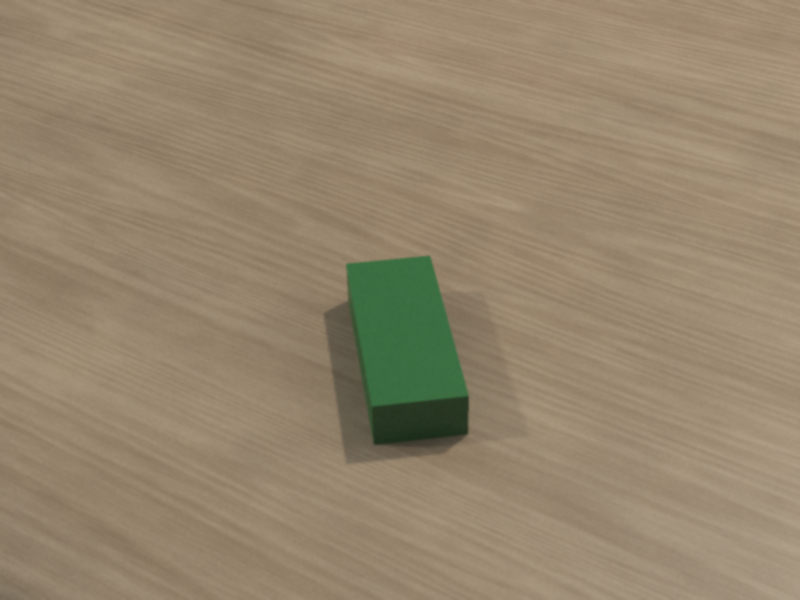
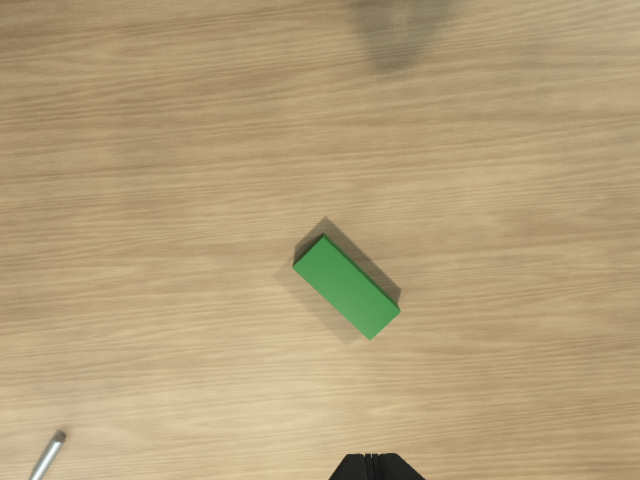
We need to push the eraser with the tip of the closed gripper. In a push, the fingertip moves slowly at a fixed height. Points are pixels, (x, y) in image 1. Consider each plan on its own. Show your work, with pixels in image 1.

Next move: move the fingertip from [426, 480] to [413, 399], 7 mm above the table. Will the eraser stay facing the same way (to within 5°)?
Center of mass: [403, 344]
The line of the push goes through the center of mass.
That leaves almost no lever to turn it.
Answer: Yes.

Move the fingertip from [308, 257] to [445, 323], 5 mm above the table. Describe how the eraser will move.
Center of mass: [403, 344]
Looking along the push, its line passes 14 mm left of the center of mass.
Pushing on the left turns it clockwise.
Answer: It slides, and turns clockwise by about 35° (seen from above).

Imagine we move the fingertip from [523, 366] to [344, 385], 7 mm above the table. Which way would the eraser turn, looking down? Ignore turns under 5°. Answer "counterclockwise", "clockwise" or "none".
Center of mass: [403, 344]
Looking along the push, its line passes 14 mm left of the center of mass.
Pushing on the left turns it clockwise.
Answer: clockwise

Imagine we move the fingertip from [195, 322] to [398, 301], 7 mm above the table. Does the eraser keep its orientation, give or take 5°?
Center of mass: [403, 344]
Looking along the push, its line passes 16 mm left of the center of mass.
Pushing on the left turns it clockwise.
Answer: No

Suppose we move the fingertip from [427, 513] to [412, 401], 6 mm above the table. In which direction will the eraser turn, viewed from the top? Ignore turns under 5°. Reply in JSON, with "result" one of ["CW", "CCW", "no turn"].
Center of mass: [403, 344]
The line of the push goes through the center of mass.
That leaves almost no lever to turn it.
Answer: {"result": "no turn"}
